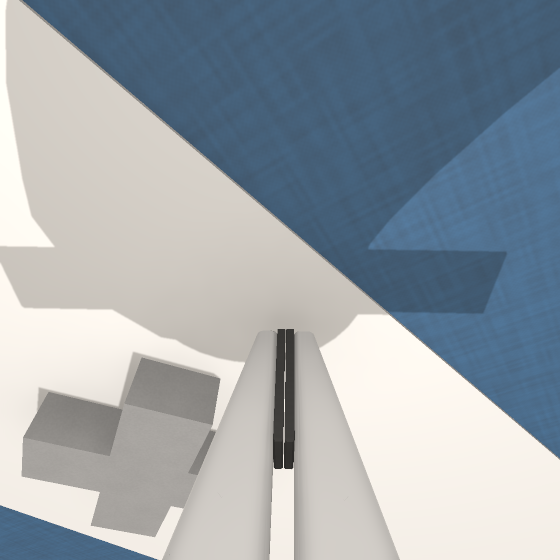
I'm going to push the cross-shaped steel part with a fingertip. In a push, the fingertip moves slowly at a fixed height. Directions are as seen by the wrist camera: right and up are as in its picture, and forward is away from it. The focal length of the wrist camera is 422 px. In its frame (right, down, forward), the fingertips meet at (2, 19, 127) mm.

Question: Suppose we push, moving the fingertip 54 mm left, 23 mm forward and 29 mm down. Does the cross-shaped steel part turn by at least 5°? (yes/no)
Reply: yes

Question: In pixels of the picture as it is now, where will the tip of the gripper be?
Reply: (134, 413)
